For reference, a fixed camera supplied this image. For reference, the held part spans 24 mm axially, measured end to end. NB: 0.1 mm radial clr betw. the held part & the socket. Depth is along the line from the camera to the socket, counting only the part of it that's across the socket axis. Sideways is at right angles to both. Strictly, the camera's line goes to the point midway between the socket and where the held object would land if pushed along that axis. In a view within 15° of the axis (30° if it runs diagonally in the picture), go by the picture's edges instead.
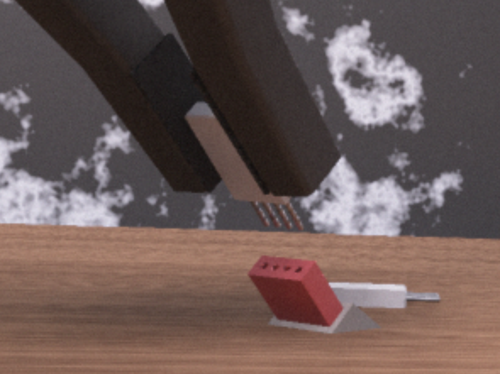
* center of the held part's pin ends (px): (283, 226)
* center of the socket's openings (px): (281, 267)
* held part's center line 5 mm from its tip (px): (270, 203)
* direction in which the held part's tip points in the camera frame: [0.31, 0.66, 0.68]
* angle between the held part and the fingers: 3°
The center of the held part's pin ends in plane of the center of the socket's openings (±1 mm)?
no
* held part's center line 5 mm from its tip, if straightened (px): (270, 203)
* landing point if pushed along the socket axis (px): (291, 238)
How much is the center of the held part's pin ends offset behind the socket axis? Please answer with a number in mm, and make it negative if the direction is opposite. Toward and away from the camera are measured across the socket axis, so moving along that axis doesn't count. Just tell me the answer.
6.1
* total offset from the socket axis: 7.3 mm
